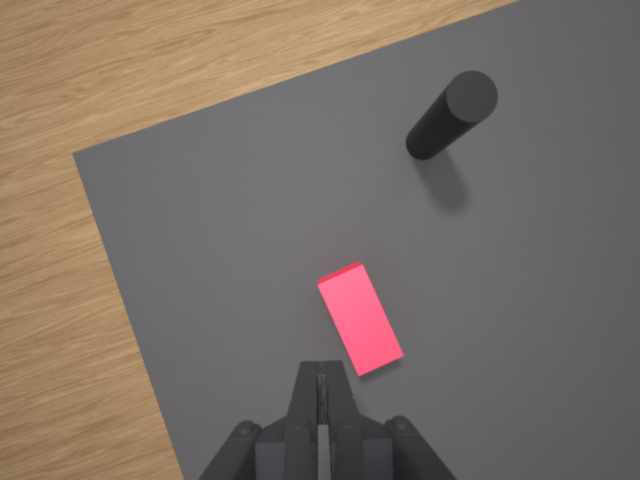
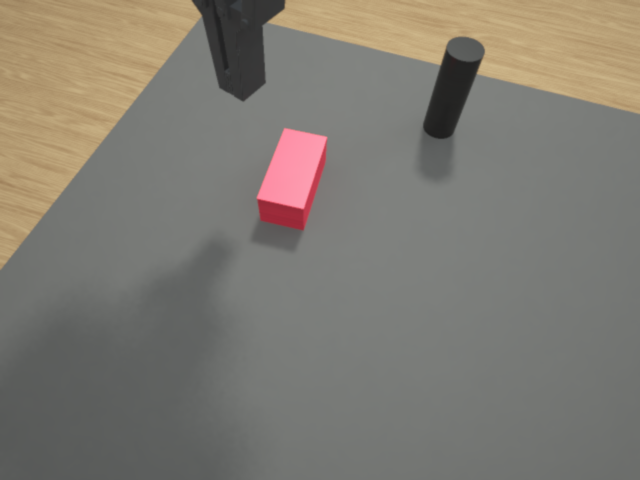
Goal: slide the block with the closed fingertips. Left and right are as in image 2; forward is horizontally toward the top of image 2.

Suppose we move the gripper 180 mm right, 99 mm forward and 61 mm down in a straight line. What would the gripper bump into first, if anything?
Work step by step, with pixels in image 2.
Path of the gripper's tip: (242, 85) to (479, 65)
Height above the table: 95 mm to 34 mm
After 145 mm, a finger hits the cylinder at (447, 43).
Answer: The cylinder
